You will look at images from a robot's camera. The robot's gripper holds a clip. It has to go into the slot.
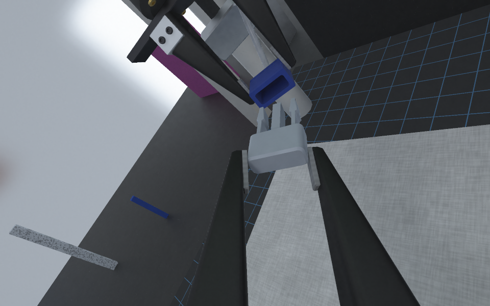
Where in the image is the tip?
(279, 108)
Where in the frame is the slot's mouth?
(272, 90)
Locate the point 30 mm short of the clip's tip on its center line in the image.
(277, 148)
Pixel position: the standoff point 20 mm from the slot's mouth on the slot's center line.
(273, 102)
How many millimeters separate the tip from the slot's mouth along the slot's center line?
31.7 mm
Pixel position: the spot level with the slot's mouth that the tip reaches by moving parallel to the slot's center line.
(275, 87)
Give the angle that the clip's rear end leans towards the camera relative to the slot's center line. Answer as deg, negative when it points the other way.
-10
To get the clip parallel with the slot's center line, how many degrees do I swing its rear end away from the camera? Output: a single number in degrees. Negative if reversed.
-10
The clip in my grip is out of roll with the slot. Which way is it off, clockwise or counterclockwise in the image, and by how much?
Clockwise, by 17°.
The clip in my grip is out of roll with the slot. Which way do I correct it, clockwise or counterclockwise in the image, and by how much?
Counterclockwise, by 17°.
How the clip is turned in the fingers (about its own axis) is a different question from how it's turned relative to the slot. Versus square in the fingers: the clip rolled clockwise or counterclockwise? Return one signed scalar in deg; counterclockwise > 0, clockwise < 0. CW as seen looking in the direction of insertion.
22
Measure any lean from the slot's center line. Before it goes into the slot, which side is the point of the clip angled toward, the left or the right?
It's angled toward the right.
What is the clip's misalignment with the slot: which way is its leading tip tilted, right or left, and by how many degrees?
Right, 7 degrees
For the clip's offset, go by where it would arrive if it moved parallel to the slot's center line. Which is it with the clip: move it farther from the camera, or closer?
Move it farther from the camera, 1.3 mm.
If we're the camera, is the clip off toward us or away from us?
toward us
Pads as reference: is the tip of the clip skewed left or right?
right
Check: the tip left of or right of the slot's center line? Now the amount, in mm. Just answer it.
right, 2.5 mm
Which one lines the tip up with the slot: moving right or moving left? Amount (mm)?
left, 2.5 mm
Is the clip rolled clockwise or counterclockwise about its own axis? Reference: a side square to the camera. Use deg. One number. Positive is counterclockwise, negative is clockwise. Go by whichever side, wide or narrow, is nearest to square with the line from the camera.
21
